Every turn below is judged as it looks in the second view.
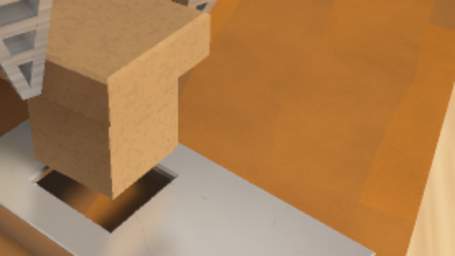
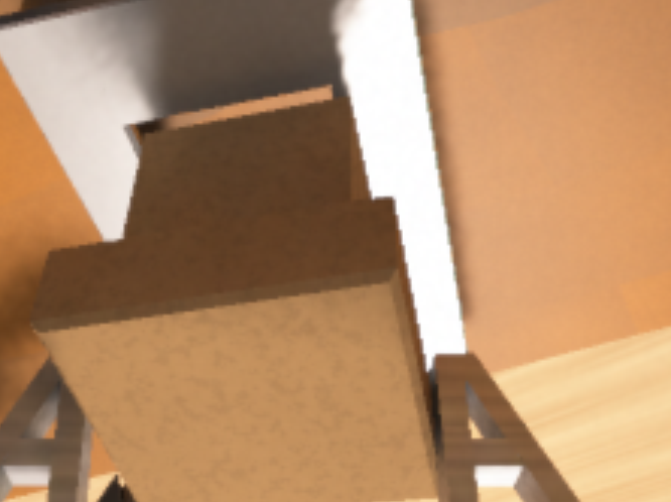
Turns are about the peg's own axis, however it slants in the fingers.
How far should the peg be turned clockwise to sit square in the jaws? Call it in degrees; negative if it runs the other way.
14
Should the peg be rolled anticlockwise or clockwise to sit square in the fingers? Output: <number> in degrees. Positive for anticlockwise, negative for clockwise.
-14
